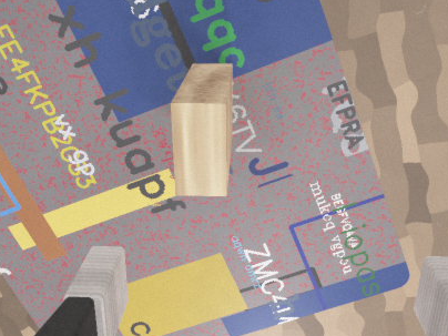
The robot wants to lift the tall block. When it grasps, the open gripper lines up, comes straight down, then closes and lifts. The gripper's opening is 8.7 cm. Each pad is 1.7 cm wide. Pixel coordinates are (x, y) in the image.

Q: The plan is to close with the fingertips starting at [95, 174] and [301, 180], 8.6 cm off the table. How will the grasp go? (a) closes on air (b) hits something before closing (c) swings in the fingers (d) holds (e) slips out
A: a
